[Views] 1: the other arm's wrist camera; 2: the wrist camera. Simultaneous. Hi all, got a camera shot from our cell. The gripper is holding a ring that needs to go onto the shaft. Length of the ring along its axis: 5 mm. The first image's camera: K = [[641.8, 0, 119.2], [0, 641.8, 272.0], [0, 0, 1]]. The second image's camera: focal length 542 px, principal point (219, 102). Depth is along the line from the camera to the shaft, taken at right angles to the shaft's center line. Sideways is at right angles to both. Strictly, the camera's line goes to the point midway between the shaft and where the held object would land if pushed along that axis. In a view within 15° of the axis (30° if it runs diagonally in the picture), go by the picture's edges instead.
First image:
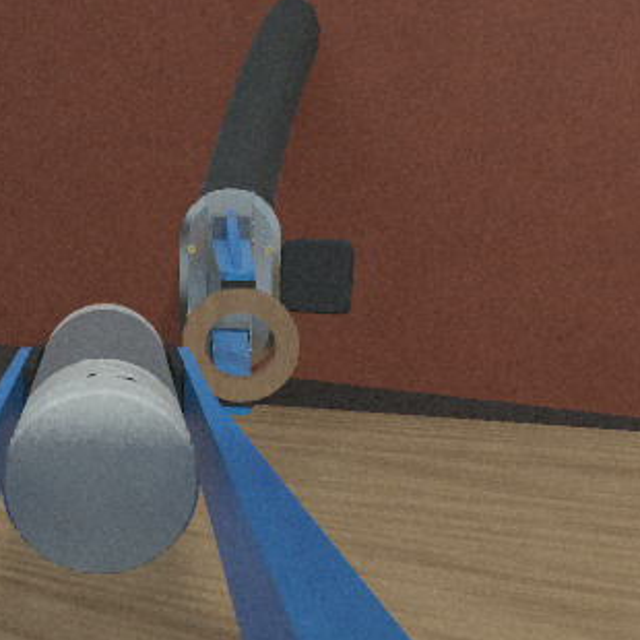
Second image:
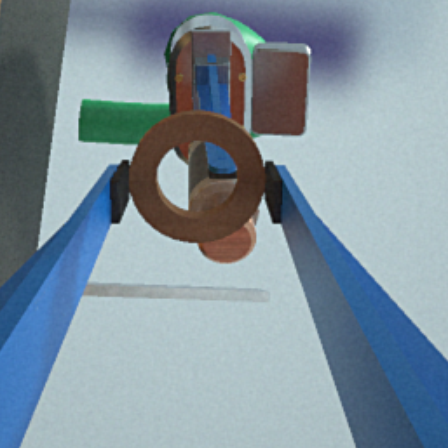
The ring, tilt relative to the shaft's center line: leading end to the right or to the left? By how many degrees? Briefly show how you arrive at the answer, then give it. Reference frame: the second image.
Leading end at (197, 174)
10 mm back along its center line: (197, 187)
If it were straight, that would be at (198, 191)
The difference has a component of 0.3 px to the left
At about 3.94 px/mm, that's 0.3 / 3.94 = 0.1 mm
Its rear end leans asin(0.1 / 10) = 1° that way, so its leading end points to the right
Final answer: 1° right
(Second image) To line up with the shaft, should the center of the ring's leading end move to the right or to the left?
Right
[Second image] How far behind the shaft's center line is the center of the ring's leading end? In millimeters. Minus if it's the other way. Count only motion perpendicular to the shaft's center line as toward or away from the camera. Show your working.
The second image: leading end at (197, 174), shaft at (227, 241)
The first image: leading end at (240, 346), shaft at (105, 339)
Let g be the gap along the axis, d the offset away from the second image's camera, and s the offset to the right in the second image
s ≈ -7.4 mm
In the second image it looks -18.7 mm out along the axis: 0.55 g + 0.84 d + 0.03 s = -18.7
In the first image it looks 41.8 mm across the axis (right is positive): -1.0 d + 0.04 s = 41.8
Solving: g = 30.7 mm, d = -42.1 mm
Final answer: -42.1
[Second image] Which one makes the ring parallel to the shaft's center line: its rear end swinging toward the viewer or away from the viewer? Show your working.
If it were straight, the ring would be seen about 26° from end-on
It's seen about 20° from end-on
Its rear end leans 26 - 20 = 6° toward the viewer, so its leading end points away from the viewer
Final answer: Away
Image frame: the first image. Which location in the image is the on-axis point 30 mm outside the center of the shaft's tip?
(106, 313)
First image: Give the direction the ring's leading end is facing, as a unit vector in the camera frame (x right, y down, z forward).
[-0.10, 0.14, -0.98]
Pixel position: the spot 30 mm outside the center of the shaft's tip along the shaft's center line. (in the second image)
(233, 298)
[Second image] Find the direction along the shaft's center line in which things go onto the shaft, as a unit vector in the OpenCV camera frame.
[-0.05, -0.32, 0.95]
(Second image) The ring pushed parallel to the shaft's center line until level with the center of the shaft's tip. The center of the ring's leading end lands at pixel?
(196, 132)
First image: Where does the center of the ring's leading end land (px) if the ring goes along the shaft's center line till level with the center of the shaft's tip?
(263, 378)
